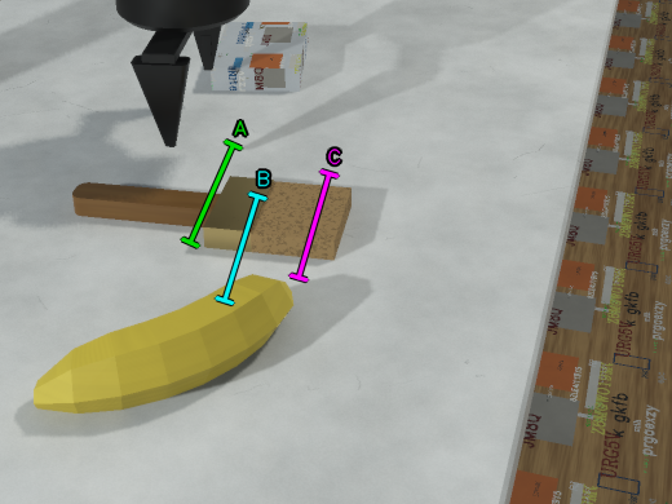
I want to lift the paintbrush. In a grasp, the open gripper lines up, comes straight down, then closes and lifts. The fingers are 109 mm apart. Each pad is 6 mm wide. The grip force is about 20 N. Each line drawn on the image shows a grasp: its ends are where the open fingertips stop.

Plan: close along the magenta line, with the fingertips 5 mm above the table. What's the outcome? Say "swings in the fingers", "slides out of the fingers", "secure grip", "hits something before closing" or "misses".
secure grip
